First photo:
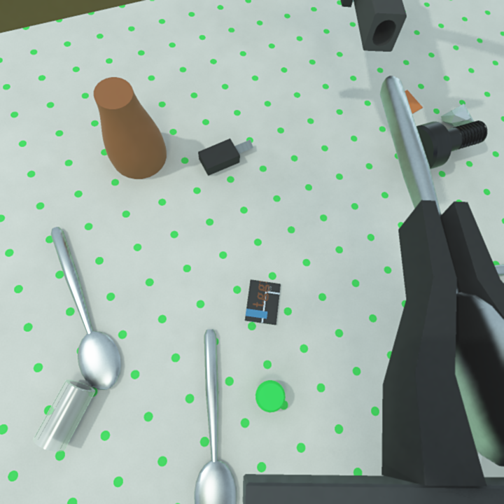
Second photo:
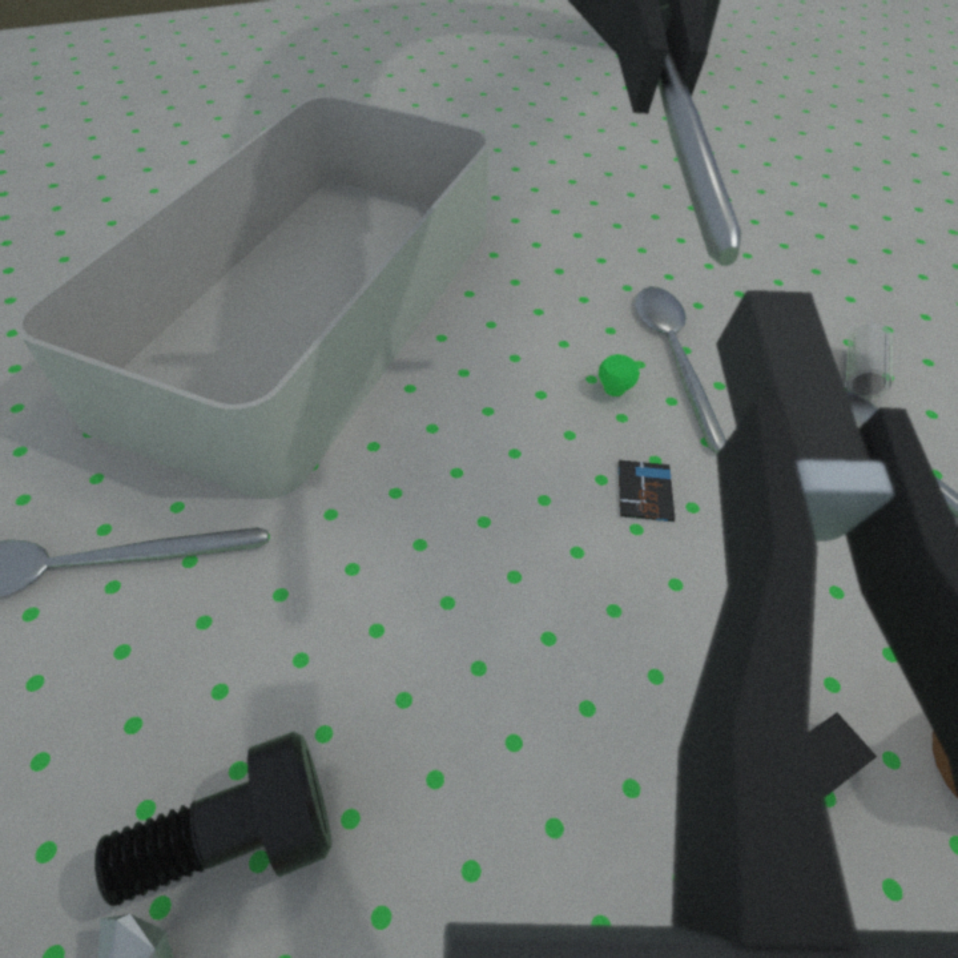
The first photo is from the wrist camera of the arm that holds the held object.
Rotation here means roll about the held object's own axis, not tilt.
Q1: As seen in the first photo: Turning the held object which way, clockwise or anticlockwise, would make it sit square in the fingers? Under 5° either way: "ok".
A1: Anticlockwise
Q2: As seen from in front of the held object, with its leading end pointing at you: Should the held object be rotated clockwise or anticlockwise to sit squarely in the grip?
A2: Clockwise
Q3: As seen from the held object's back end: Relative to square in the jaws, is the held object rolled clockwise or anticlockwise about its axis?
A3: Clockwise
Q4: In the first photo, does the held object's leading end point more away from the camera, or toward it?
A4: Away
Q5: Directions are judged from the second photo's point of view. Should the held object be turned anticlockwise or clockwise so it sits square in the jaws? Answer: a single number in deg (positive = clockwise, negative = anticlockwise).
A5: 11.1
